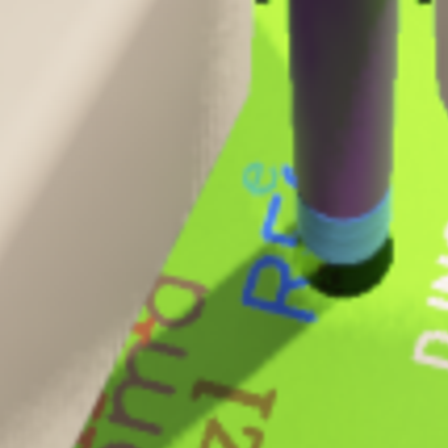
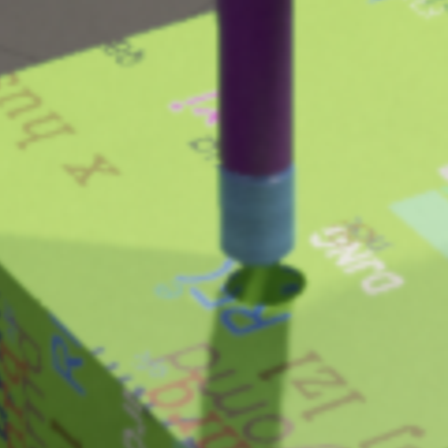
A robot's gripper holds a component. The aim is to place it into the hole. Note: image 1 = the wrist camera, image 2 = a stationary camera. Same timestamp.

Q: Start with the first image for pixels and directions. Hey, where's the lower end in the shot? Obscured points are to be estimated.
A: (343, 222)
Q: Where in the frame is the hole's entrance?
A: (344, 250)
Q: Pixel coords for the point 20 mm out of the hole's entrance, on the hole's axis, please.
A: (334, 161)
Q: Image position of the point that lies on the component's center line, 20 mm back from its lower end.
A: (343, 129)
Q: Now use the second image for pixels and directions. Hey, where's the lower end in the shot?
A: (256, 252)
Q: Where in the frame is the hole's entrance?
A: (266, 283)
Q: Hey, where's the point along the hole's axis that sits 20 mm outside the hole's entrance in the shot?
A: (260, 117)
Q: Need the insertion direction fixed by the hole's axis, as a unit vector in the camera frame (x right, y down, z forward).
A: [-0.02, 0.87, 0.49]
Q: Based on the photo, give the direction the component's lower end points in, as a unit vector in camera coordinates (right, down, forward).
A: [-0.05, 0.89, 0.46]
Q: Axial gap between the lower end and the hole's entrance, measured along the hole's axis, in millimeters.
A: 3.3 mm
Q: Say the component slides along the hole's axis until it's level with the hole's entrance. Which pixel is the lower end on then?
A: (257, 279)
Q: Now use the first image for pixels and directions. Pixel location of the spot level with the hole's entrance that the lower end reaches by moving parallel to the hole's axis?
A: (344, 236)
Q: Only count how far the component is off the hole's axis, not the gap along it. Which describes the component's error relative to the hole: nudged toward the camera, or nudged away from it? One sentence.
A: It's nudged away from the camera.
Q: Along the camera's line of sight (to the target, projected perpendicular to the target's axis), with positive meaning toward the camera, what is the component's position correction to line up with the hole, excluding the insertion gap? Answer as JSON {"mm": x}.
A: {"mm": 1.2}
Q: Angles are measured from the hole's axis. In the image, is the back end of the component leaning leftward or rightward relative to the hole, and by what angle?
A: Rightward, 2°
